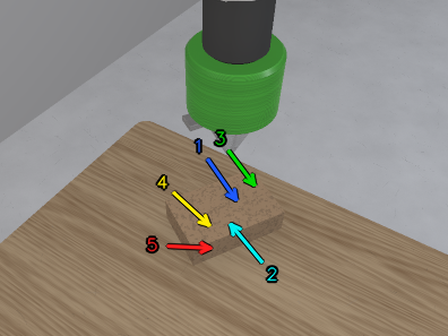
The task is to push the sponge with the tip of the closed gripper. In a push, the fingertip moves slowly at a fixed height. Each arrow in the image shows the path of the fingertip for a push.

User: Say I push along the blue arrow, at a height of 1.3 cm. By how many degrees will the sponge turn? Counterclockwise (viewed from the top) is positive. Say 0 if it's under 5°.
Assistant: -14
